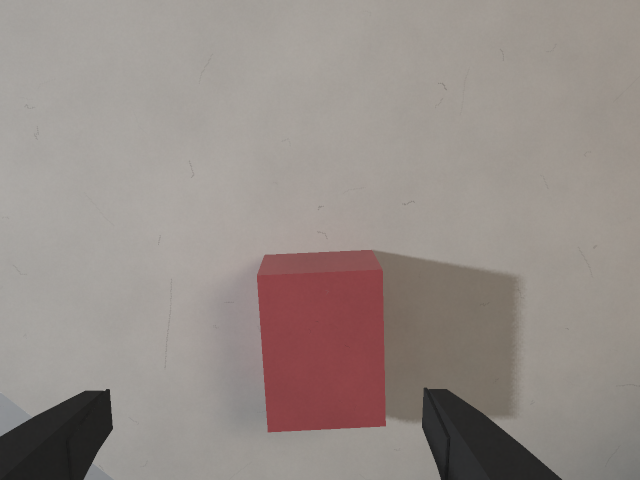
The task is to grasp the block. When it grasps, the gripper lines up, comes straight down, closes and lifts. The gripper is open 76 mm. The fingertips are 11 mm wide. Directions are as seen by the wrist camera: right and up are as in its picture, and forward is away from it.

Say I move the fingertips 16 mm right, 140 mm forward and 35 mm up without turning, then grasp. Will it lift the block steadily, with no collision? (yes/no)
yes

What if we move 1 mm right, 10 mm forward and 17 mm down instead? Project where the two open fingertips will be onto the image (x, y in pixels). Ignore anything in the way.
[129, 461] and [417, 459]

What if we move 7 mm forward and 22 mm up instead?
[123, 313] and [417, 313]

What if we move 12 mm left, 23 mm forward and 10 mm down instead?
[101, 416] and [364, 415]

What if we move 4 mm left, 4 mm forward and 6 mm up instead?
[100, 380] and [402, 378]

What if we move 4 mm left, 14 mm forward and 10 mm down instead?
[118, 428] and [399, 426]

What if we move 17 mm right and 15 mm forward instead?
[194, 391] and [471, 389]

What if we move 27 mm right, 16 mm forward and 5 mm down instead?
[233, 406] and [508, 405]
